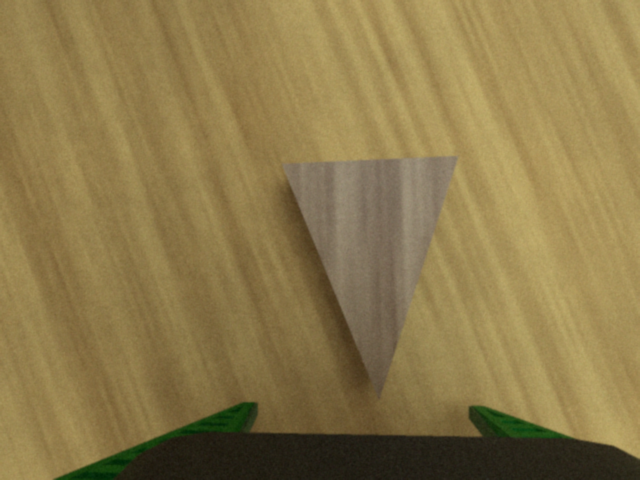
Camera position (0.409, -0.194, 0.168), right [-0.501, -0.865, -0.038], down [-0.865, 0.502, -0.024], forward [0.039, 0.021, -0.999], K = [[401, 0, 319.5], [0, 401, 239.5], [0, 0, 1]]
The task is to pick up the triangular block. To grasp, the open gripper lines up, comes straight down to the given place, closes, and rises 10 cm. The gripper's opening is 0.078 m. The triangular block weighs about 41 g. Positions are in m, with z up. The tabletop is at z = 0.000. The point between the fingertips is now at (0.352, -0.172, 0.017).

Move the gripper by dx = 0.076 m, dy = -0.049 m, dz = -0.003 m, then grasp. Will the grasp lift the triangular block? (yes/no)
yes

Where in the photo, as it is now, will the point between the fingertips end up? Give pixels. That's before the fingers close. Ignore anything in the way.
(372, 169)

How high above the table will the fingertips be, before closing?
0.014 m

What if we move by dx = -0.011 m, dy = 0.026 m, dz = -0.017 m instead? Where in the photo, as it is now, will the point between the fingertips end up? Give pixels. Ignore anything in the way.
(317, 447)

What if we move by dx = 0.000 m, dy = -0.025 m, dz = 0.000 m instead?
(420, 377)

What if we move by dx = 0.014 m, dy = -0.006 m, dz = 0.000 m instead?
(358, 369)
